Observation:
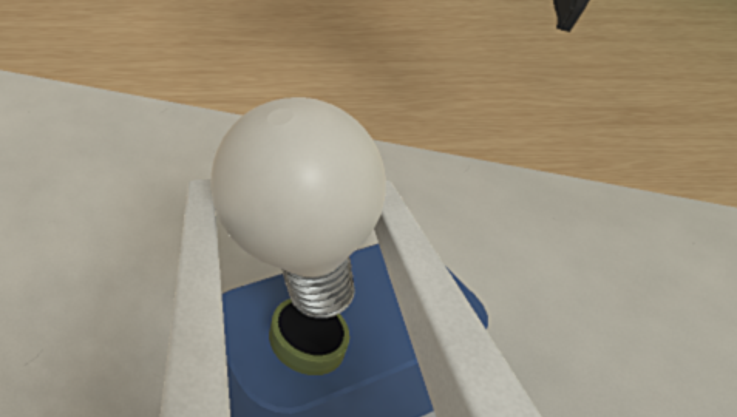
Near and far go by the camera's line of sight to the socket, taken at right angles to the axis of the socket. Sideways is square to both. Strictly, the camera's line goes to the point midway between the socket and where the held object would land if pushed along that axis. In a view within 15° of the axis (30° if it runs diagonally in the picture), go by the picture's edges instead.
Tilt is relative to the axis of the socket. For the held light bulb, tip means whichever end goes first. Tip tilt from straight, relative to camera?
10° away from the camera.
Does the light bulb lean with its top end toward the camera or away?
toward
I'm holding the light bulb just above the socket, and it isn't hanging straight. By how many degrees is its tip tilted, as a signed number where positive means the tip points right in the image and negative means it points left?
17°
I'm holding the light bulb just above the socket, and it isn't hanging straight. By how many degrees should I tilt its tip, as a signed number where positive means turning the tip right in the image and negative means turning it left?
-17°
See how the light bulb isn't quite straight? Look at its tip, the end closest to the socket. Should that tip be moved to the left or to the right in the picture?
Left
